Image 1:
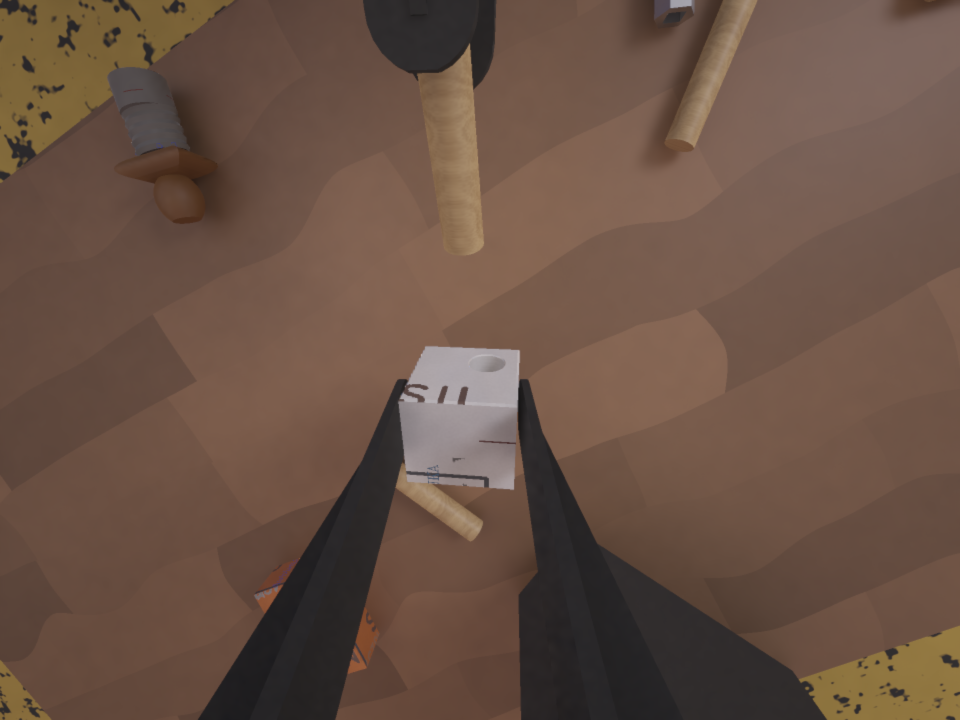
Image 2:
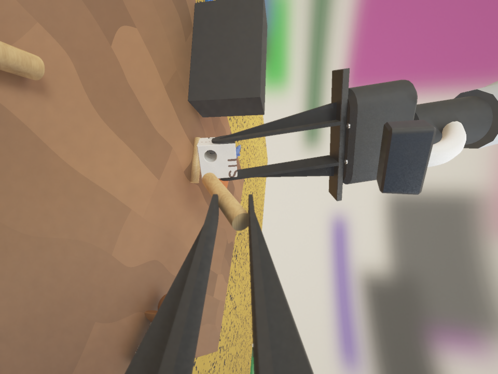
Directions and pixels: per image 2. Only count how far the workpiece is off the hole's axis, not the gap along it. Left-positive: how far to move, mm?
1.9 mm
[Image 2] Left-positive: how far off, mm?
-1.9 mm
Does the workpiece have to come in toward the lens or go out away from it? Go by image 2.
in
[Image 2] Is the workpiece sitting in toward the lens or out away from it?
out
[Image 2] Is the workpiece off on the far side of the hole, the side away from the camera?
Yes
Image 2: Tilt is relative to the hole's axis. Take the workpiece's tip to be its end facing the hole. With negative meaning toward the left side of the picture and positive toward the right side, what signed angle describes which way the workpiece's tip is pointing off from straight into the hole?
-19°
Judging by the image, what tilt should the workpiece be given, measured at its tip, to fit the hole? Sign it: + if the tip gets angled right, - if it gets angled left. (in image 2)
19°
